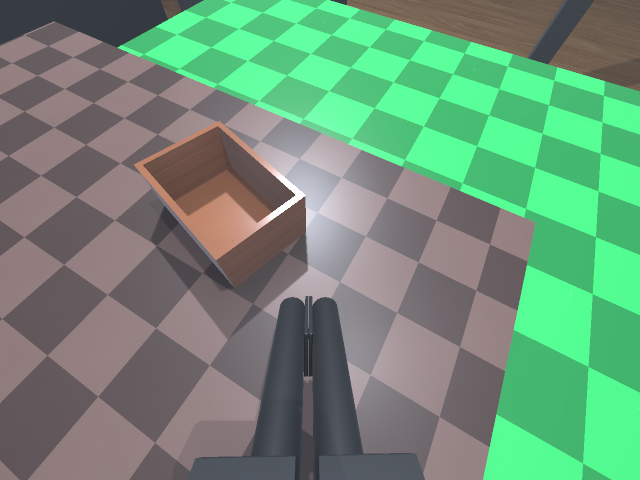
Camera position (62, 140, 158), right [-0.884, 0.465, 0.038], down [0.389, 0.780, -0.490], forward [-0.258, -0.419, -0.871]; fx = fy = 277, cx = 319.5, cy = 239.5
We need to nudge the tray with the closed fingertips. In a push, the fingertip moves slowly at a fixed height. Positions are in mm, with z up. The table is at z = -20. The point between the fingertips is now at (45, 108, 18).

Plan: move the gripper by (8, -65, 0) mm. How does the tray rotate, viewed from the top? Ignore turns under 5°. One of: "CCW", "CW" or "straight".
straight

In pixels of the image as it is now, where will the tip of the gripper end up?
(247, 223)

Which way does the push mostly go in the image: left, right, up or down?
up

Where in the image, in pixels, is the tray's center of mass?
(228, 204)

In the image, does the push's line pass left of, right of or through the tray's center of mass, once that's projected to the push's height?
Through it
